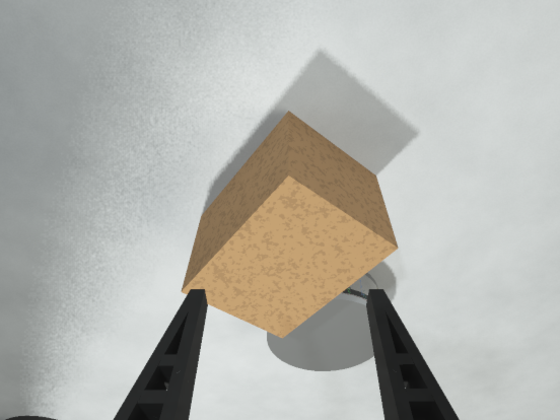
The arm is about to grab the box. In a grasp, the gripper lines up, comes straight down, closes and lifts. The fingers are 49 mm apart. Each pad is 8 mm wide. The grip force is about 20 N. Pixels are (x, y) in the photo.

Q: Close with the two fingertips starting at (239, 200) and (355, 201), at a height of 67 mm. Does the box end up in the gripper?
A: No
